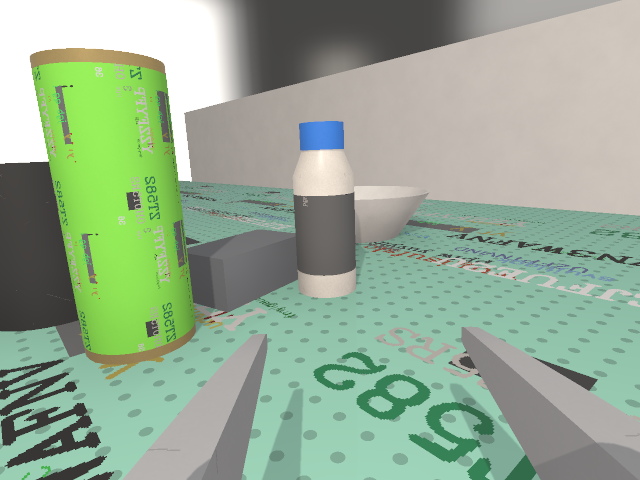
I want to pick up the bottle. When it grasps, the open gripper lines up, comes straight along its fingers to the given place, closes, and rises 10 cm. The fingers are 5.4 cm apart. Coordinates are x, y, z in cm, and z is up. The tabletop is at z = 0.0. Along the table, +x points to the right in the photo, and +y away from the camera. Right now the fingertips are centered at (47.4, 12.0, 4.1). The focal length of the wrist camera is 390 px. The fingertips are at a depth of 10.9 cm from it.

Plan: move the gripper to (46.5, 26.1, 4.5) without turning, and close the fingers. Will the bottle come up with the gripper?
No.
